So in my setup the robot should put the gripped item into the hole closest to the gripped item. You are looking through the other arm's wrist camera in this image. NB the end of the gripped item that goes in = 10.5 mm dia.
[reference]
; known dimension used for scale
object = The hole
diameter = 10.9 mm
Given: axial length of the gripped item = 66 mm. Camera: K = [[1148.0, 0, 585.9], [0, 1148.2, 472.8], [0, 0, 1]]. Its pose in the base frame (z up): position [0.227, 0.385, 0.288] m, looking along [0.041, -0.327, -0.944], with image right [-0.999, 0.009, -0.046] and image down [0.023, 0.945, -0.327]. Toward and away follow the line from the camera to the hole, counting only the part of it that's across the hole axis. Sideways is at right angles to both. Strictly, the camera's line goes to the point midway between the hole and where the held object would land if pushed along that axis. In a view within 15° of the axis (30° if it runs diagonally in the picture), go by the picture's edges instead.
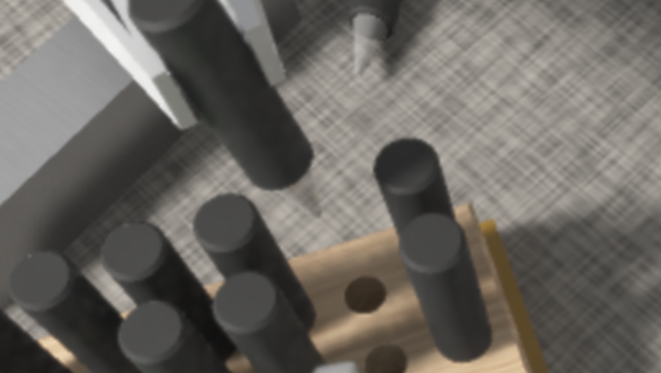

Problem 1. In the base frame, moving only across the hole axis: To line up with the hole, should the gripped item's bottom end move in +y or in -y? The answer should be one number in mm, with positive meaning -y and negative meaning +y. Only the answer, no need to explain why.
1.9
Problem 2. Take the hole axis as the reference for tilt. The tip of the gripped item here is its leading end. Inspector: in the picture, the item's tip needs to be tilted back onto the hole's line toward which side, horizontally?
Left
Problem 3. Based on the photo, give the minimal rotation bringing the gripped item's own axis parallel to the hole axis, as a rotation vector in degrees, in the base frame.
[-3, -7, 0]
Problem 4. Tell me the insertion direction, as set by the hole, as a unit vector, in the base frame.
[0.00, 0.00, -1.00]
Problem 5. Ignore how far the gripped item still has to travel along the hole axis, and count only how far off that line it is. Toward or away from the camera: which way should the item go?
Away from the camera
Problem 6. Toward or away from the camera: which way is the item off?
Toward the camera
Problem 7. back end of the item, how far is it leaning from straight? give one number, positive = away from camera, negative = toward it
+6°
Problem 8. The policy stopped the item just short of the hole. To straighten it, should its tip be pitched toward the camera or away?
Its tip should be pitched away from the camera.
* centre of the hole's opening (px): [365, 295]
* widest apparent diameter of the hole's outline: 43 px
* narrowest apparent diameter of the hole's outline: 37 px
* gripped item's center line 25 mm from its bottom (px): [268, 144]
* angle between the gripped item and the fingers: 86 degrees
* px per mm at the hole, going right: 4.0
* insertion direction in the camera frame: [0.05, 0.33, 0.94]
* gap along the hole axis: 41.0 mm
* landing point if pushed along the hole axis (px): [360, 301]
